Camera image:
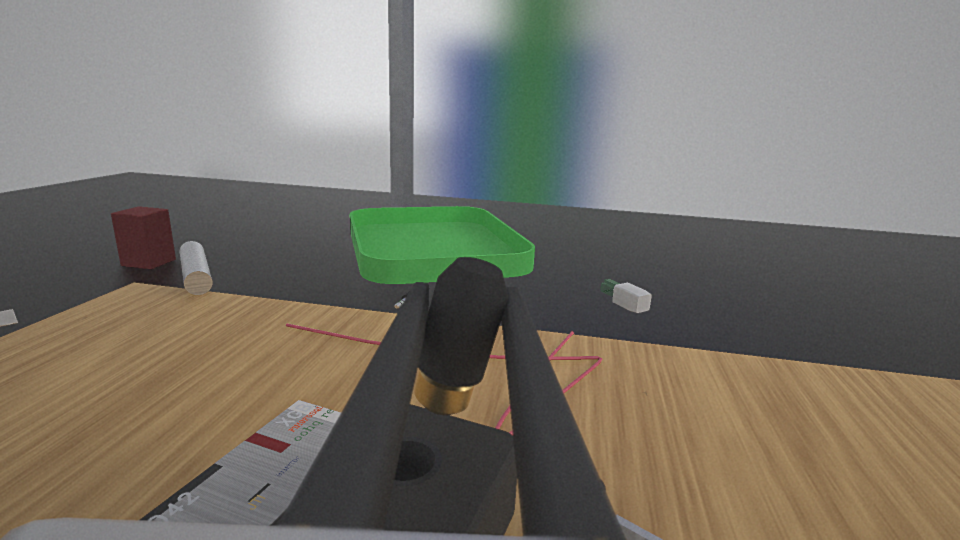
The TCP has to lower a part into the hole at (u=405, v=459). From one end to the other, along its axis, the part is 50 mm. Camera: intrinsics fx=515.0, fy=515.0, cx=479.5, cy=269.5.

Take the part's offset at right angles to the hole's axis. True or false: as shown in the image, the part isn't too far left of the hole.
True
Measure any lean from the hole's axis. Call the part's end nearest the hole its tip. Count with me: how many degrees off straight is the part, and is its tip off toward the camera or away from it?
2 degrees, away from the camera.
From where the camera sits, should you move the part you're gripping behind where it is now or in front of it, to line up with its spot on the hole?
In front
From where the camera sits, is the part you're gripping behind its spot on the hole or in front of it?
Behind
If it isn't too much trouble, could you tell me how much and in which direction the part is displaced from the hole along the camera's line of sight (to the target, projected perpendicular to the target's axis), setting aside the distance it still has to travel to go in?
7.9 mm away from the camera
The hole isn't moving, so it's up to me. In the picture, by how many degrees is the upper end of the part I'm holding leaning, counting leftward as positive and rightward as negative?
-13°
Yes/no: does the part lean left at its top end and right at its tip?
no
